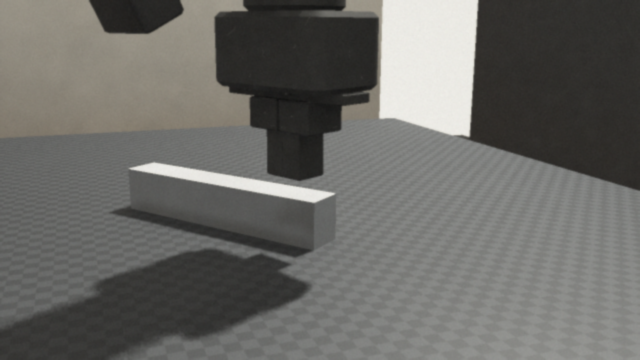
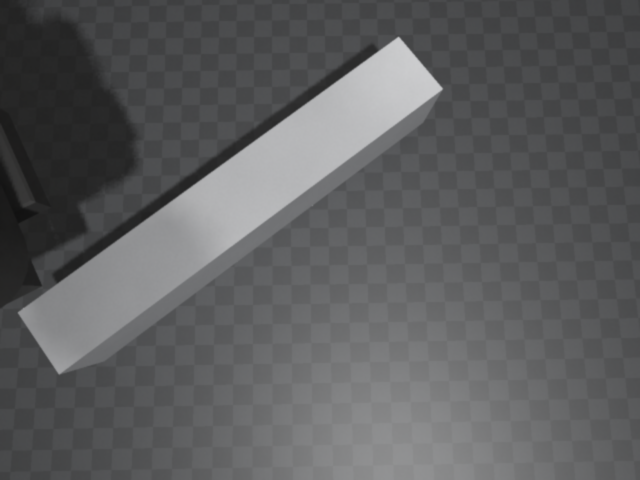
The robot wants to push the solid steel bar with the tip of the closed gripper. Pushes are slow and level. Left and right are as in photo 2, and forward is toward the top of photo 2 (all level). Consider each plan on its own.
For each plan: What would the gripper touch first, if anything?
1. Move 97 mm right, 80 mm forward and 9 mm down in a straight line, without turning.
Nothing
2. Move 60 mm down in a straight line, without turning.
The solid steel bar
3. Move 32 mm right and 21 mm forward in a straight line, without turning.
Nothing
